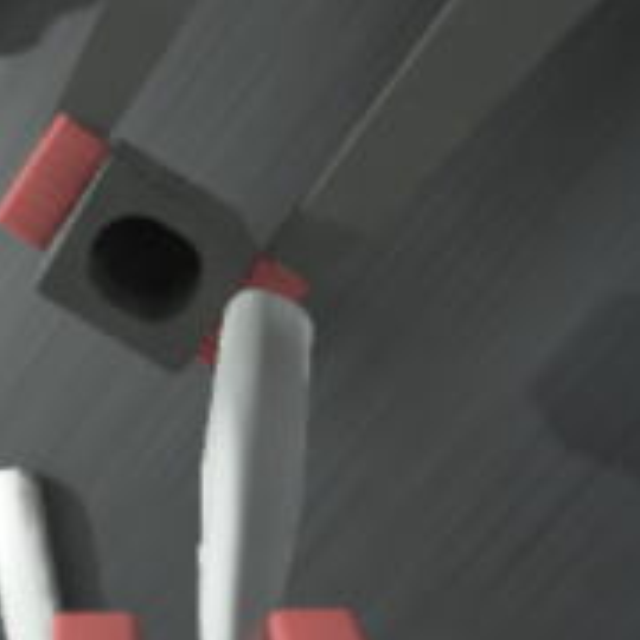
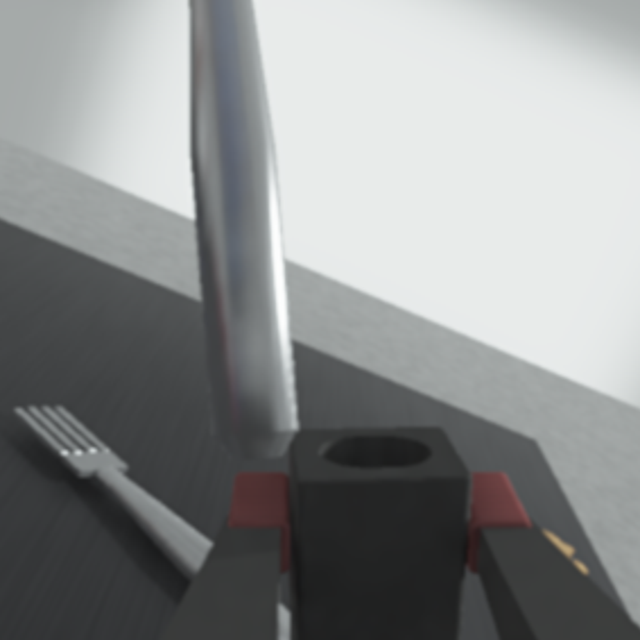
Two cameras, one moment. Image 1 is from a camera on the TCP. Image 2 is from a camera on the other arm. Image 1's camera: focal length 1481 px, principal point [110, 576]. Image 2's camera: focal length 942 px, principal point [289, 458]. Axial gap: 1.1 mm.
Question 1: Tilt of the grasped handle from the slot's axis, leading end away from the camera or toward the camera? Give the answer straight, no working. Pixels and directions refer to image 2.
Toward
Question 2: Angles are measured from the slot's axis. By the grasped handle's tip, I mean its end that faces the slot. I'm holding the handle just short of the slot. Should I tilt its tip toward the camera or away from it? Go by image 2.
Away from the camera.
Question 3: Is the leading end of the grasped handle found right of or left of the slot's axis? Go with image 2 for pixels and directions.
Left
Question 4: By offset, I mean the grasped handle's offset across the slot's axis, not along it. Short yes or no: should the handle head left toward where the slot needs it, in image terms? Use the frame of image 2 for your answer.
No
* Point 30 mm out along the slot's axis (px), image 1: [145, 305]
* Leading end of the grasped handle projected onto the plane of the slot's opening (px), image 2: [256, 464]
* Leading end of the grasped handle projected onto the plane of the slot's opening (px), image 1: [268, 310]
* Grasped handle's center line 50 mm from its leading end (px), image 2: [231, 128]
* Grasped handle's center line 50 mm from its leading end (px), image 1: [251, 495]
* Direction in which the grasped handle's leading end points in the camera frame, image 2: [0.08, 0.99, 0.07]
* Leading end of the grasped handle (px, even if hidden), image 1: [269, 311]
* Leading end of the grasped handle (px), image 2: [256, 457]
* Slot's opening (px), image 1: [145, 269]
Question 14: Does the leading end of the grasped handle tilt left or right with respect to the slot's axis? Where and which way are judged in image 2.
Right
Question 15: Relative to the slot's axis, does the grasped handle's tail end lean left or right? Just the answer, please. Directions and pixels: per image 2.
Left
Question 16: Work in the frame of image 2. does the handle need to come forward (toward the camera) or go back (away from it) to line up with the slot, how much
back, 6.1 mm
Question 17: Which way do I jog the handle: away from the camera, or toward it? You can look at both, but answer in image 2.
away
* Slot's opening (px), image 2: [375, 451]
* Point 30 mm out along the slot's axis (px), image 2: [381, 263]
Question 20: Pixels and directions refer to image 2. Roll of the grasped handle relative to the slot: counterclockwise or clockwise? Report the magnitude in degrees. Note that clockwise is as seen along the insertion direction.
Counterclockwise, 3°
